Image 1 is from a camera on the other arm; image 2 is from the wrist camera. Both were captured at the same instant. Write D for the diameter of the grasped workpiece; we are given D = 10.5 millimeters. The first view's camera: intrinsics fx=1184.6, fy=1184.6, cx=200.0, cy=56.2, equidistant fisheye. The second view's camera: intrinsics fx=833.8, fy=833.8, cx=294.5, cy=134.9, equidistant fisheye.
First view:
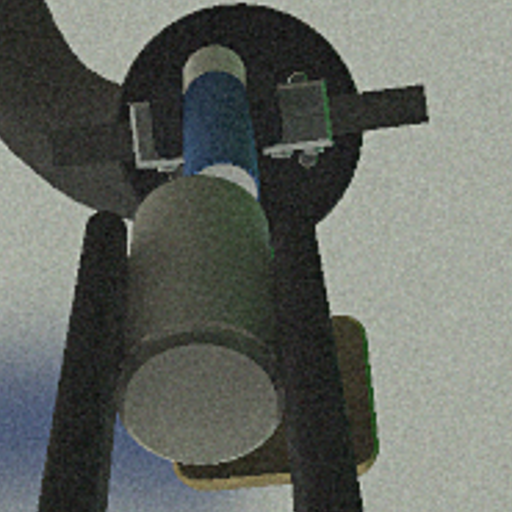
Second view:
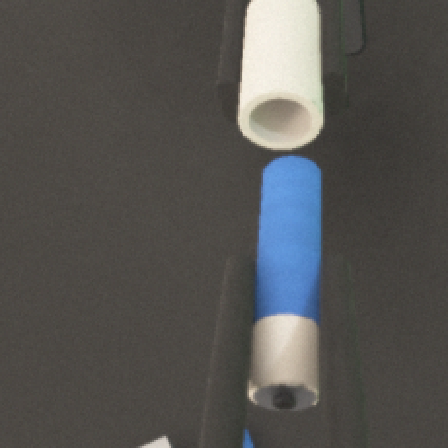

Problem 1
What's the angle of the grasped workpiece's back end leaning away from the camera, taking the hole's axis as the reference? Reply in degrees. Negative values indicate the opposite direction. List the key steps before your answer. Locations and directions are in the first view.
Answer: Leading end at (222, 194)
30 mm back along its center line: (216, 106)
If it were straight, that would be at (219, 107)
The difference has a component of 1.1 px closer to the camera
At about 5.72 px/mm, that's 1.1 / 5.72 = 0.2 mm
Its back end leans asin(0.2 / 30) = 0° that way
=> 0
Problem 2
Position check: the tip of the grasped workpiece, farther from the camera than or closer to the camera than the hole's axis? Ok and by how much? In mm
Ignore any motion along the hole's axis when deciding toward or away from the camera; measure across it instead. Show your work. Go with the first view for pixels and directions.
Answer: The first view: leading end at (222, 194), hole at (200, 234)
The second view: leading end at (292, 174), hole at (280, 121)
Let g be the gap along the axis, d the offset away from the first view's camera, and s the offset to the right in the first view
s ≈ 3.0 mm
In the first view it looks 5.4 mm out along the axis: 0.49 g - 0.87 d + 0.02 s = 5.4
In the second view it looks 9.3 mm out along the axis: 0.71 g - 0.7 d - 0.09 s = 9.3
Solving: g = 16.7 mm, d = 3.3 mm
=> 3.3 mm farther
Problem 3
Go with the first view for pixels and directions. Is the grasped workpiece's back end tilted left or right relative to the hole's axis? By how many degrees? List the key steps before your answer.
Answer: Leading end at (222, 194)
30 mm back along its center line: (216, 106)
If it were straight, that would be at (219, 107)
The difference has a component of 2.9 px left
At about 6.24 px/mm, that's 2.9 / 6.24 = 0.5 mm
Its back end leans asin(0.5 / 30) = 1° that way, so its leading end points right
=> 1° left
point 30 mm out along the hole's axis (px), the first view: (200, 132)
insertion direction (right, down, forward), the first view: [0.00, 0.36, -0.93]
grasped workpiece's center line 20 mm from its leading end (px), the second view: (289, 266)
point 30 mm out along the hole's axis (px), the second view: (276, 244)
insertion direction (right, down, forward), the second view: [0.01, -0.72, 0.70]
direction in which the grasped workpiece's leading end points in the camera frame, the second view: [0.03, -0.72, 0.69]
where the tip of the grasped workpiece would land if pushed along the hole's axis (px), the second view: (293, 107)
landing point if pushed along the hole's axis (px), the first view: (225, 258)
